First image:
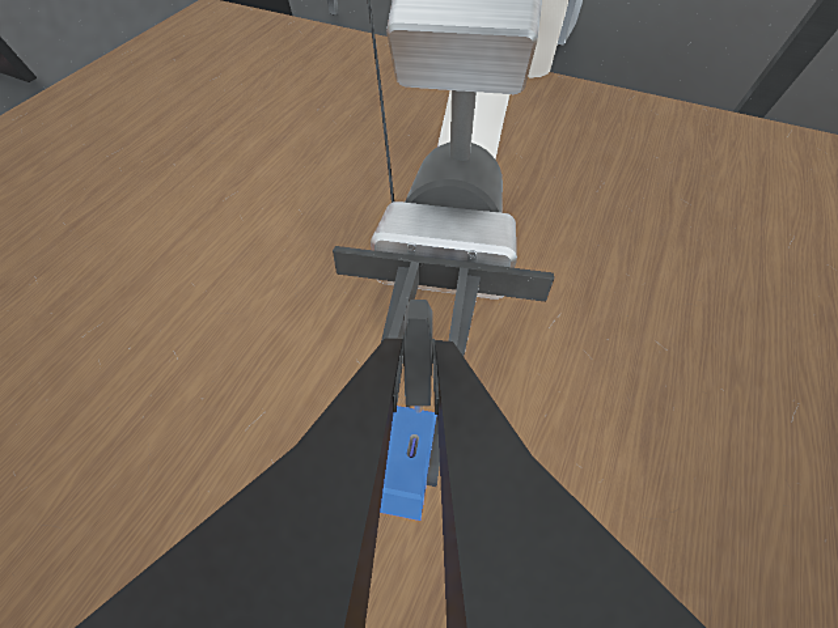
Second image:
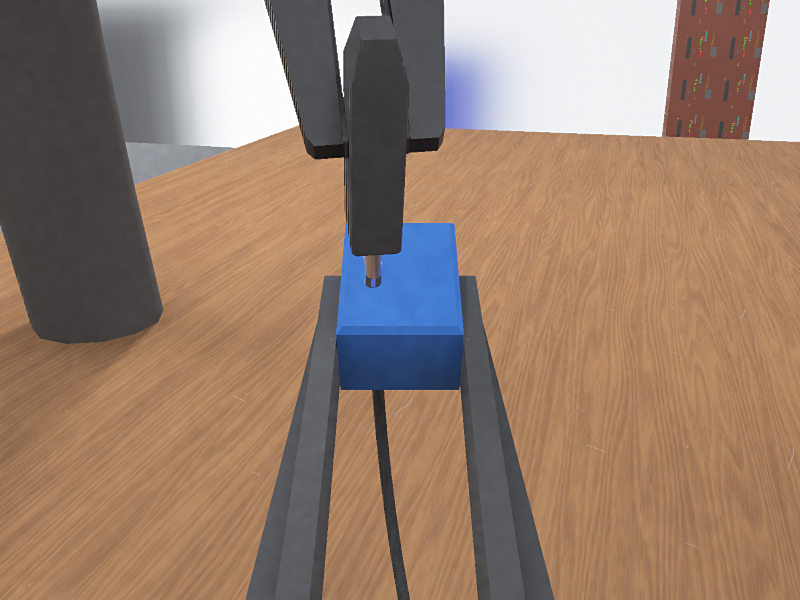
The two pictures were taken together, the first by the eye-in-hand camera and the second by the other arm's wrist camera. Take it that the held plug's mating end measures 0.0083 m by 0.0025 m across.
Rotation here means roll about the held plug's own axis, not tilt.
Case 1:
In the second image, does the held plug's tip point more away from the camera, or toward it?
Away
